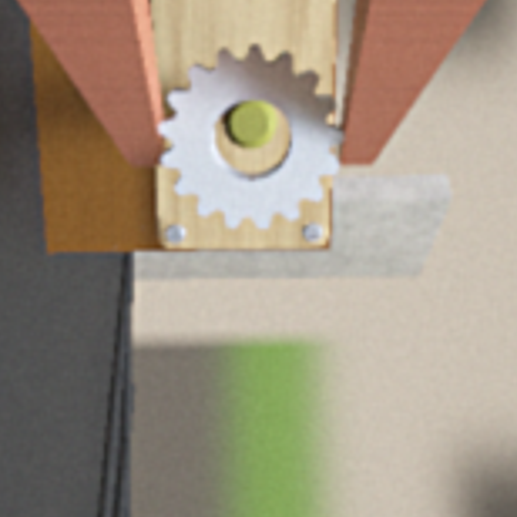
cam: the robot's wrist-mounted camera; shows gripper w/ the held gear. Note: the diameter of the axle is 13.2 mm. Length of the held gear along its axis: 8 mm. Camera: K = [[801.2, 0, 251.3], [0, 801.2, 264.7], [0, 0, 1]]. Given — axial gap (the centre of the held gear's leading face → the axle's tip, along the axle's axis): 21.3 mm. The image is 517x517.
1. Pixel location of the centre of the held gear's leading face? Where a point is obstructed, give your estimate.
[251, 134]
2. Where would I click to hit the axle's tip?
[250, 123]
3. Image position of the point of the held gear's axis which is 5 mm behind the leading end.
[251, 138]
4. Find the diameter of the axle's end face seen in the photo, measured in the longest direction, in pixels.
39
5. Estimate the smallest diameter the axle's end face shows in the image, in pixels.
38
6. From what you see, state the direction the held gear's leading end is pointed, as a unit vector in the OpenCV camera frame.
[0.00, -0.32, 0.95]
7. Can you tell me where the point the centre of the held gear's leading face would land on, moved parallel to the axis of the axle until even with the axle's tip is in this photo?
[247, 123]
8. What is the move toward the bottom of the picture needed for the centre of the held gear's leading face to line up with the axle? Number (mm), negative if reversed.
-0.1
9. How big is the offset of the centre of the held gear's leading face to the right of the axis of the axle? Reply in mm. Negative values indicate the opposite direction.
-0.6
